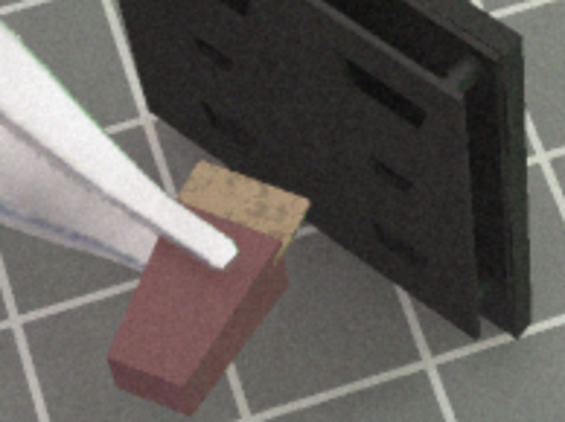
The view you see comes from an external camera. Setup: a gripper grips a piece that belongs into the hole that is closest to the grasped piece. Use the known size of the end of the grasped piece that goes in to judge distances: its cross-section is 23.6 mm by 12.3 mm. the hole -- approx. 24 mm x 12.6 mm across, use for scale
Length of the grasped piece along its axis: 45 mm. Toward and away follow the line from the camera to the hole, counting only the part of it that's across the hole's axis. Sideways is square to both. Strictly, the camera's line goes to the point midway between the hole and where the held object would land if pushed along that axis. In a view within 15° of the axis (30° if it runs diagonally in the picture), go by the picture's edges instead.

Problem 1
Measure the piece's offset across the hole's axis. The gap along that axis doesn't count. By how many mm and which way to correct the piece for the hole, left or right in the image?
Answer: 3.7 mm right
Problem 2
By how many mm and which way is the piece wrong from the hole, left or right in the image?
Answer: 3.7 mm left
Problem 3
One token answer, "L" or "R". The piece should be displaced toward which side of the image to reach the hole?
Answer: R
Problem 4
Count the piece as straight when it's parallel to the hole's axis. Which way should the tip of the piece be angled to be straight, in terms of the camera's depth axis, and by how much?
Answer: Toward the camera, 8.0°
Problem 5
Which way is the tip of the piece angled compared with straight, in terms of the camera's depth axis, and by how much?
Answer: Away from the camera, 8.0°
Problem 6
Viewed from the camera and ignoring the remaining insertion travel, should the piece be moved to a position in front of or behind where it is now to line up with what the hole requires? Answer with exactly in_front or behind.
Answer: in_front
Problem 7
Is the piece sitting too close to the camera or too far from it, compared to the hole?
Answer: Too far
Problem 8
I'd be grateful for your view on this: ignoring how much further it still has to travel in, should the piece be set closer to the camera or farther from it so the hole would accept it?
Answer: closer
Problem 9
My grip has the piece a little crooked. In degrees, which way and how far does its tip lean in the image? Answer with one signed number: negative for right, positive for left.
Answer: 13.0°
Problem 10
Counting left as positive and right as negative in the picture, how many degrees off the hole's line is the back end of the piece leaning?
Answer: -13.0°
